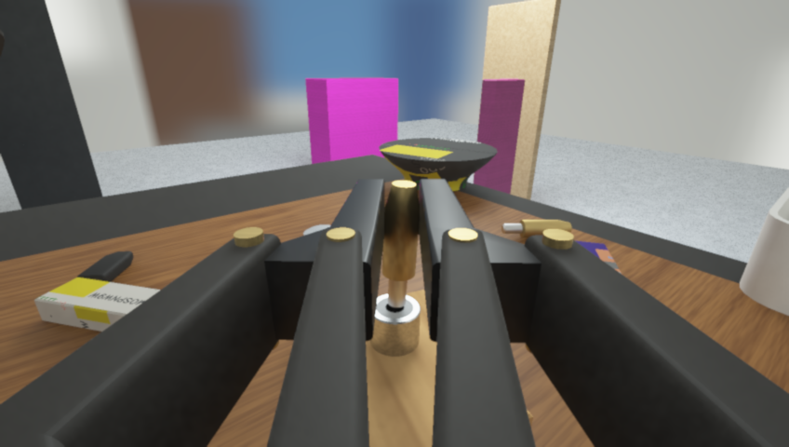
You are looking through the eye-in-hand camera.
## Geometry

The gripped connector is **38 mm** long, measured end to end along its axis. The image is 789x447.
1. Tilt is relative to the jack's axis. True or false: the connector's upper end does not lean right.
false

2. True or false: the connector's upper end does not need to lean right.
true

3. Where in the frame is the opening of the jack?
(394, 307)

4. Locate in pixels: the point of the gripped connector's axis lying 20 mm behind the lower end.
(400, 244)

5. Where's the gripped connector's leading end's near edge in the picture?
(396, 308)

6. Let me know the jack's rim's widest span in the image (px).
19

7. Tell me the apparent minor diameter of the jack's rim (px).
11

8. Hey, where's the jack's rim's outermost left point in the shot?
(385, 307)

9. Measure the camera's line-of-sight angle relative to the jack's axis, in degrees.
55

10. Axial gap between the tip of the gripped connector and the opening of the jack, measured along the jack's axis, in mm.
1.2 mm

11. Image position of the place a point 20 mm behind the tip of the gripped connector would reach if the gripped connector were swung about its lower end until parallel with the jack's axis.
(397, 244)

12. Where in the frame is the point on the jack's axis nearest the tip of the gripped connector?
(394, 303)

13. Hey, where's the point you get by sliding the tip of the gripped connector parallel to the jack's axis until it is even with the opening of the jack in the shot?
(396, 307)
